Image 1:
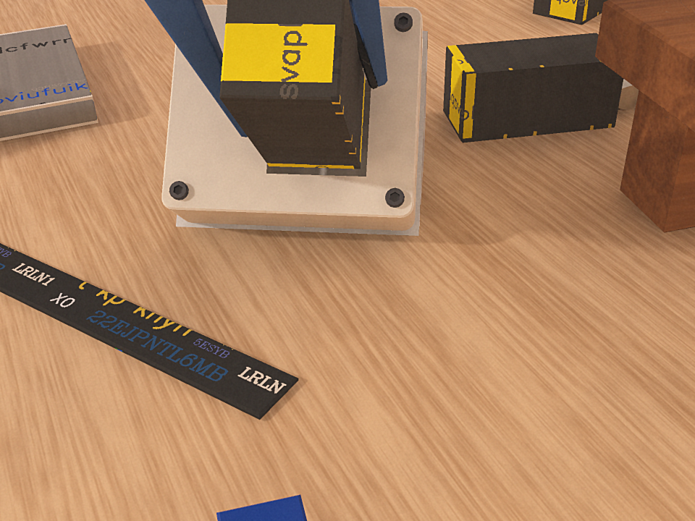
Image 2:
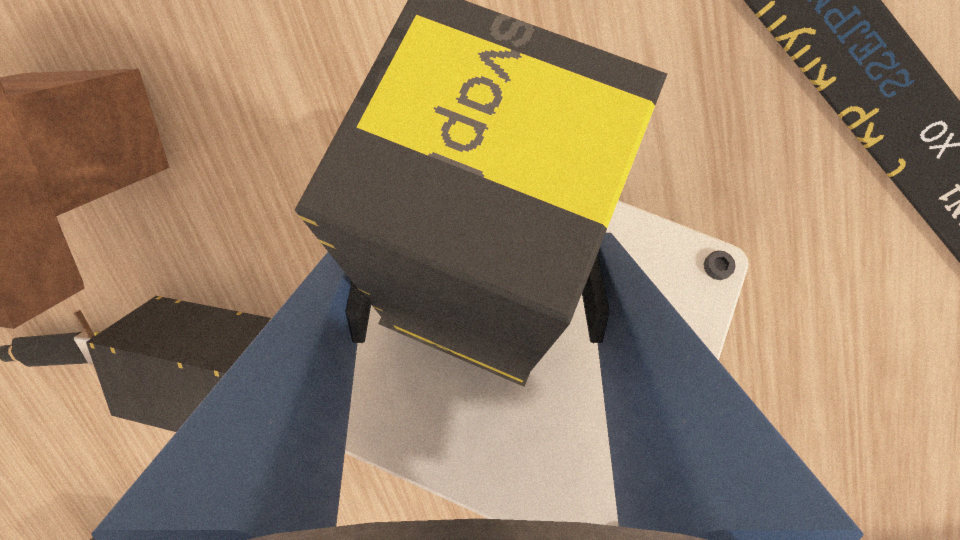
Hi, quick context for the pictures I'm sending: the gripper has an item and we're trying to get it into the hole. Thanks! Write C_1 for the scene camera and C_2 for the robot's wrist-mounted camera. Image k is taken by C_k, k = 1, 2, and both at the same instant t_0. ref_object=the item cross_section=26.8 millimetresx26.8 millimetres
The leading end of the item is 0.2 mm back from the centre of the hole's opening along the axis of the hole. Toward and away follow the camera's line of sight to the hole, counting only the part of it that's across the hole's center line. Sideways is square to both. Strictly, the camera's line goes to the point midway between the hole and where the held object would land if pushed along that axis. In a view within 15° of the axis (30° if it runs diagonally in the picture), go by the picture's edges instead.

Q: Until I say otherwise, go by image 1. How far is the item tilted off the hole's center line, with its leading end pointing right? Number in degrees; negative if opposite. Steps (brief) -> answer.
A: Leading end at (317, 123)
50 mm back along its center line: (289, 57)
If it were straight, that would be at (289, 57)
The difference has a component of 0.2 px left
At about 4.26 px/mm, that's 0.2 / 4.26 = 0.0 mm
Its back end leans asin(0.0 / 50) = 0° that way
Answer: 0

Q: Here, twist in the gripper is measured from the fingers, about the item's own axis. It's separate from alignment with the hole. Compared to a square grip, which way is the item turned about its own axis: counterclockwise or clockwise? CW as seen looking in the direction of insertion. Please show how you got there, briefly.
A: Across its leading end, its midline runs from (274, 122) to (361, 124)
Square in the fingers, that would run from (276, 139) to (358, 108)
So it's rolled about 23° clockwise
Answer: clockwise

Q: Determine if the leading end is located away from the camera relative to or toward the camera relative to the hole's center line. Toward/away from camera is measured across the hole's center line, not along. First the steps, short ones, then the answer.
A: Image 1: leading end at (317, 123), hole at (319, 126)
Image 2: leading end at (482, 287), hole at (481, 283)
Let g be the gap along the axis, d the offset away from image 1's camera, and s the offset to the right in image 1
s ≈ -0.1 mm
In image 1 it looks 0.9 mm out along the axis: 0.33 g + 0.94 d = 0.9
In image 2 it looks -0.8 mm out along the axis: 0.24 g - 0.97 d - 0.06 s = -0.8
Solving: g = 0.2 mm, d = 0.9 mm
Answer: away
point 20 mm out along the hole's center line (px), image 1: (309, 103)
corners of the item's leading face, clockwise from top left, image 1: (277, 80), (363, 82), (358, 167), (271, 165)
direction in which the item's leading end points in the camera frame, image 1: [0.10, 0.15, 0.98]
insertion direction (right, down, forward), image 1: [0.09, 0.15, 0.98]
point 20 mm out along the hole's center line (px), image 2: (482, 252)
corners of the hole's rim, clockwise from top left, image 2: (442, 189), (581, 244), (524, 386), (377, 324)
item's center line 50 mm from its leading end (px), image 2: (485, 179)
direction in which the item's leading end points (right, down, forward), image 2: [0.00, 0.27, 0.96]
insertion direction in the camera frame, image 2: [0.00, 0.27, 0.96]
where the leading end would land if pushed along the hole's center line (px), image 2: (482, 288)
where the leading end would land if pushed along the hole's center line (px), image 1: (317, 123)
